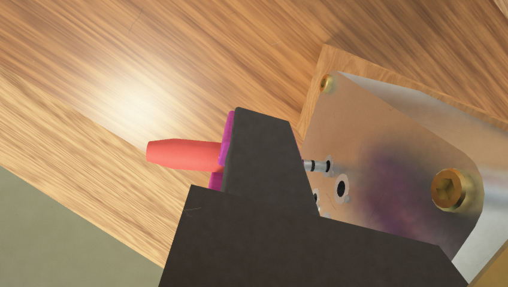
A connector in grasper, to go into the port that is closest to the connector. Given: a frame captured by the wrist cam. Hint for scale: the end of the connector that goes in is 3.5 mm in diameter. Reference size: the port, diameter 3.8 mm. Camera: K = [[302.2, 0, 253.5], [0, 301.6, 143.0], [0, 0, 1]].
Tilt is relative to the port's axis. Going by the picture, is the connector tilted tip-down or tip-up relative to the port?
tip-up
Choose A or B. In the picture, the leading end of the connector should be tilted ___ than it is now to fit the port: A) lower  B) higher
A
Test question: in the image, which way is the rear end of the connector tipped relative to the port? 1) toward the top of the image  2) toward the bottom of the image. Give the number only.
2
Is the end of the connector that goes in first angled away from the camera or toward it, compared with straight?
toward
